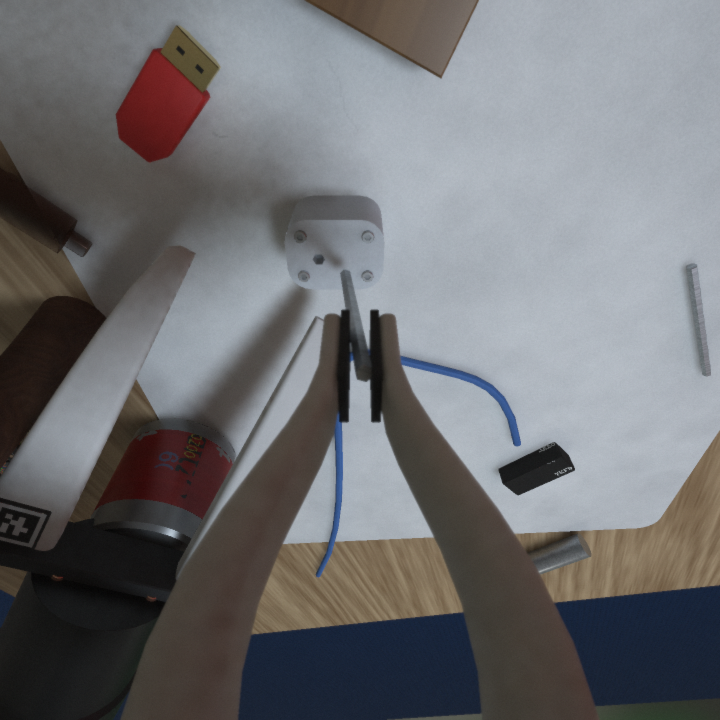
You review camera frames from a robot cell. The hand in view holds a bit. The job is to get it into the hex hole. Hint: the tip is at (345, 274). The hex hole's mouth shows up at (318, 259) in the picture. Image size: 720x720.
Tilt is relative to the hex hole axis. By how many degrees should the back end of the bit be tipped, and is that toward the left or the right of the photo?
3°, toward the left.

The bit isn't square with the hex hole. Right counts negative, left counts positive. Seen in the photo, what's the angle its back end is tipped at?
-3°

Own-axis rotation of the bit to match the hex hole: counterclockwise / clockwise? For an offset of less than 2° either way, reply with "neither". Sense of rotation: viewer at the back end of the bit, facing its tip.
counterclockwise

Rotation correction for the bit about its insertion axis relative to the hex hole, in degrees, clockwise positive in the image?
-19

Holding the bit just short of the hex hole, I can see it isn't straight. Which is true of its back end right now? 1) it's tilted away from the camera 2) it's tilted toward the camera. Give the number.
2

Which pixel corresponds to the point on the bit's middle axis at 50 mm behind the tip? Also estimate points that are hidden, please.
(357, 336)

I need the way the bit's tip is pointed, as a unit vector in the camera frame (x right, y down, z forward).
[-0.08, -0.46, 0.88]

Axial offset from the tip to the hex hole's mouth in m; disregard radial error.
0.0068 m

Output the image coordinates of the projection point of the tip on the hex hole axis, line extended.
(317, 268)

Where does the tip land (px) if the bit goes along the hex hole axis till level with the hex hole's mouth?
(346, 265)

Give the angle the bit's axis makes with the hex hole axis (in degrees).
13°
